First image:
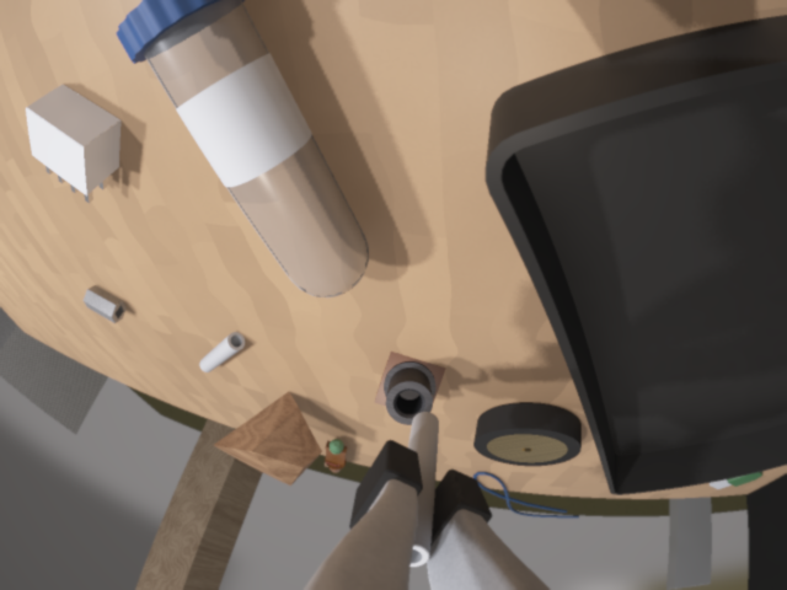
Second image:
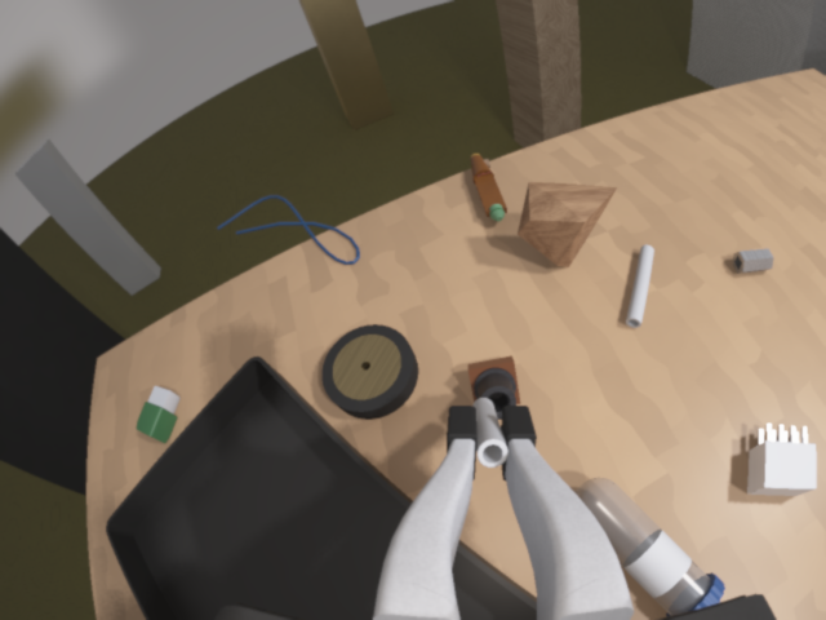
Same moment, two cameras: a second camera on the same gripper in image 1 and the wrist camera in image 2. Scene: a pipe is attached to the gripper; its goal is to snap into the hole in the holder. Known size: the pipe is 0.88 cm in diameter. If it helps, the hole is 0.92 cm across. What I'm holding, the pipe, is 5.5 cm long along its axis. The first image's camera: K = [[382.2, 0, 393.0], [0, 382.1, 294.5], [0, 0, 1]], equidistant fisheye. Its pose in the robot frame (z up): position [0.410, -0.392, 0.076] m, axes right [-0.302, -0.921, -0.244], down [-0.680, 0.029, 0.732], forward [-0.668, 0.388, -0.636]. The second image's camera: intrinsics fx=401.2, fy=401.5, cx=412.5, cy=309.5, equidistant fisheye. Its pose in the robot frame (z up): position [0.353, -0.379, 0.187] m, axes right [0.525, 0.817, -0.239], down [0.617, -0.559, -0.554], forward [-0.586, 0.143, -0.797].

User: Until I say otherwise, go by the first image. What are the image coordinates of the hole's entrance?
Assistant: (409, 403)
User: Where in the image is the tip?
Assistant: (425, 423)
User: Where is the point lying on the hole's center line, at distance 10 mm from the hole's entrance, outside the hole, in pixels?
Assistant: (409, 415)
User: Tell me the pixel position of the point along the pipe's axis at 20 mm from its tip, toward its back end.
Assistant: (421, 460)
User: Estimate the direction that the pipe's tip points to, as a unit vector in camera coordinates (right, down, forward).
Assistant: [0.14, -0.24, 0.96]
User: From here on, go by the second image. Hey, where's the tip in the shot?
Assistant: (483, 407)
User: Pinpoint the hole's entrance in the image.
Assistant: (498, 403)
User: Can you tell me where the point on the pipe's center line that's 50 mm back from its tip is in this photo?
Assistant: (491, 448)
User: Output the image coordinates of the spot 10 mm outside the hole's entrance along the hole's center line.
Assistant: (499, 413)
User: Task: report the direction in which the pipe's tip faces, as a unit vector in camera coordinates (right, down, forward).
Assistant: [0.12, 0.00, 0.99]
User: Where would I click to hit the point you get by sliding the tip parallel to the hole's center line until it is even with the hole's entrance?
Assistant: (482, 401)
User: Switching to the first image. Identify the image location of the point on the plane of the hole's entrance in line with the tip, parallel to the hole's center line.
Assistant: (425, 415)
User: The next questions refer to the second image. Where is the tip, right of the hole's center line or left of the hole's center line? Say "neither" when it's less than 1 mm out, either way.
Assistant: Left
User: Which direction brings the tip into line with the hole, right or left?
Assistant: Right
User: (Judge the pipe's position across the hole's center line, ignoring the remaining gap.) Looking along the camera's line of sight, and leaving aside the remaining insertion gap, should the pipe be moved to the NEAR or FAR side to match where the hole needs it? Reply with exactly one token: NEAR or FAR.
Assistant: FAR
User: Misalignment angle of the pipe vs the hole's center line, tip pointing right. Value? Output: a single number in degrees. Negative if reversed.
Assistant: -2.0
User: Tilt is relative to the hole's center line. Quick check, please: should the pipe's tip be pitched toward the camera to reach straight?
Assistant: Yes
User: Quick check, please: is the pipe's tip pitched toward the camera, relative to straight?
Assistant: No
